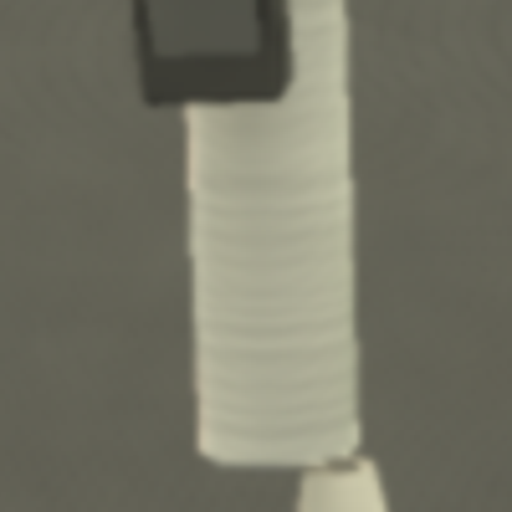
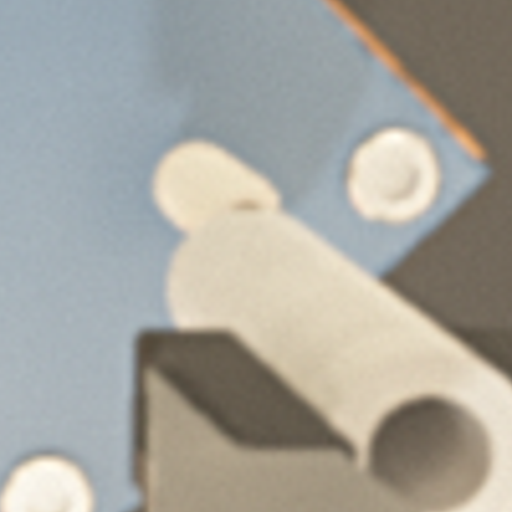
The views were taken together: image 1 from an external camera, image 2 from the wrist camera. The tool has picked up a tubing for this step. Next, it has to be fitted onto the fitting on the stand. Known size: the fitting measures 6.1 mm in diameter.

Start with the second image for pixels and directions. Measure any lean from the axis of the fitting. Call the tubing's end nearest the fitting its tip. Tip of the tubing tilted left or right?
Right
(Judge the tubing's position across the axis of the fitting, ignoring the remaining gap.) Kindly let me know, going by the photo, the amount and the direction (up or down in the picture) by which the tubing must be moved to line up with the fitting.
Up, 4.1 mm
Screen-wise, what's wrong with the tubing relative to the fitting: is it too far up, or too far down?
It's too far down on the screen.
